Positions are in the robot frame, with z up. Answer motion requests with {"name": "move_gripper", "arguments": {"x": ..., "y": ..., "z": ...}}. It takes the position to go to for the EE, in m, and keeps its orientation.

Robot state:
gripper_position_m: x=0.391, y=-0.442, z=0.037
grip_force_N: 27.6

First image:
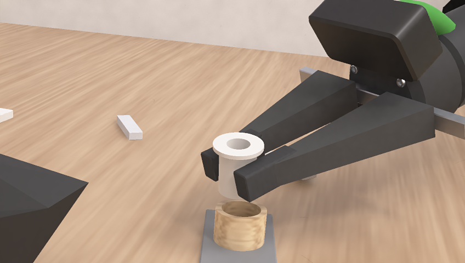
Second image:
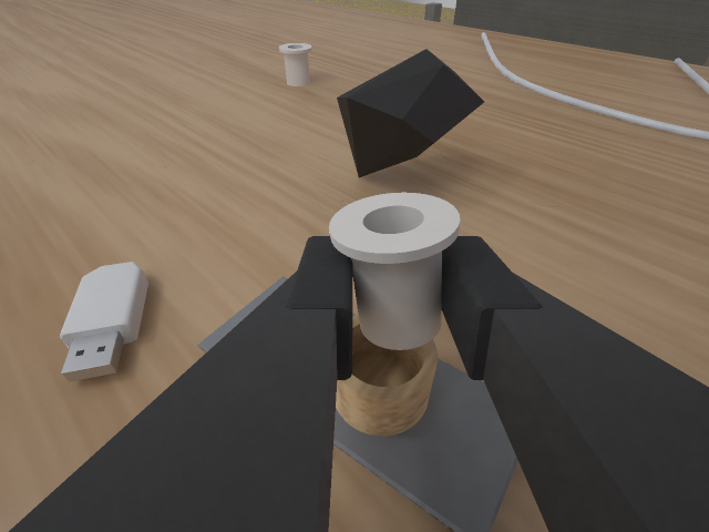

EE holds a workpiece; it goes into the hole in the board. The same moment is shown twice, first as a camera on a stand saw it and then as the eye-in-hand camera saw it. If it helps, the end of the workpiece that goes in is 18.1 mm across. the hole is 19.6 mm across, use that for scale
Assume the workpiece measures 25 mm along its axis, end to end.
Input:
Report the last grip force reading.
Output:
27.6 N
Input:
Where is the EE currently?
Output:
x=0.391, y=-0.442, z=0.037
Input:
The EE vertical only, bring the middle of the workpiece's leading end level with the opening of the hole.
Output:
{"name": "move_gripper", "arguments": {"x": 0.391, "y": -0.442, "z": 0.028}}
